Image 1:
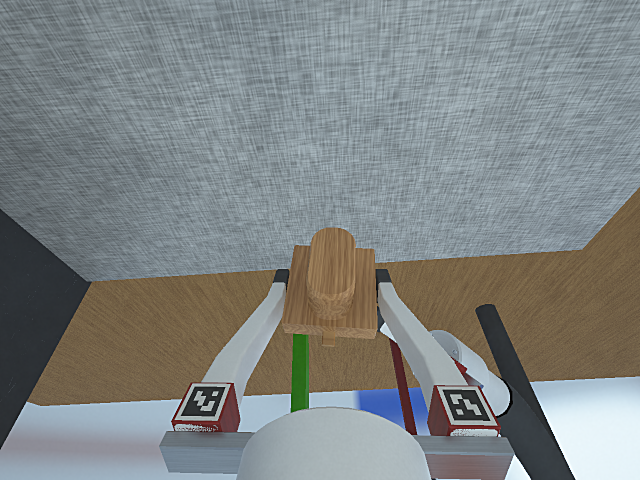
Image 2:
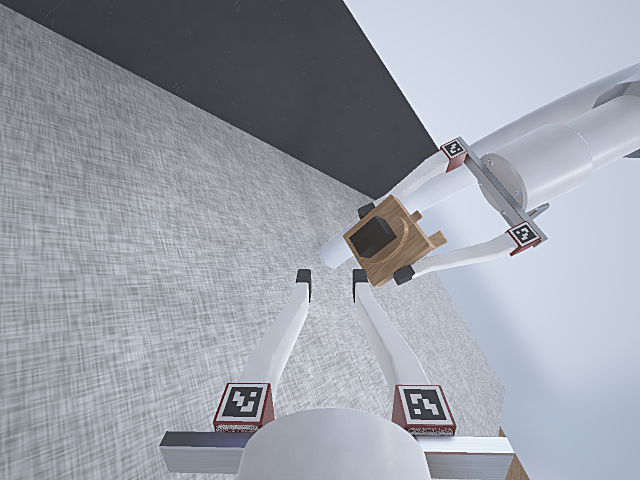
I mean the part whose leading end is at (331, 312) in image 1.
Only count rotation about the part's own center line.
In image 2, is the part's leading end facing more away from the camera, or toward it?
Toward
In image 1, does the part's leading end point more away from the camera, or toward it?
Away
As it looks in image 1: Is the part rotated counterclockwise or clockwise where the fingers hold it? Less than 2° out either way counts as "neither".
Clockwise
